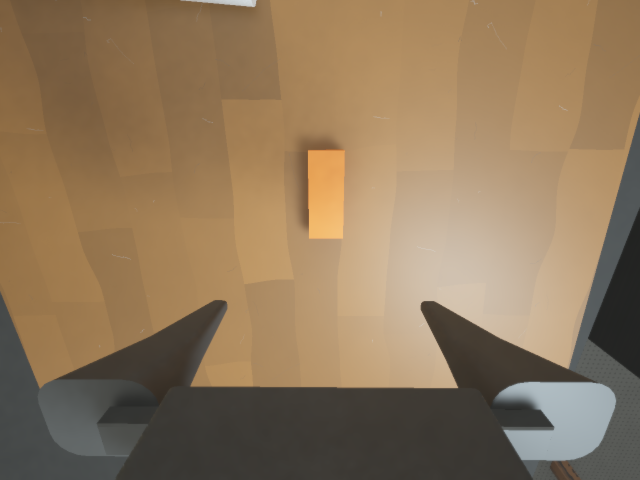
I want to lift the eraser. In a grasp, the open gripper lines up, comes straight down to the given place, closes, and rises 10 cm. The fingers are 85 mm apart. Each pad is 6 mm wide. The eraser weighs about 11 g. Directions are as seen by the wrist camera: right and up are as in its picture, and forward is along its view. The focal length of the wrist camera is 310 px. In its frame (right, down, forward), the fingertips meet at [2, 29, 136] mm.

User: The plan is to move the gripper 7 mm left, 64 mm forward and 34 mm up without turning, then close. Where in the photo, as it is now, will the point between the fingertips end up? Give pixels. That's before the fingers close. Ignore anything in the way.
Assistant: [311, 231]

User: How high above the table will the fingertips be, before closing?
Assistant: 6 mm

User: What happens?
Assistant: It's held firmly, and lifts cleanly.
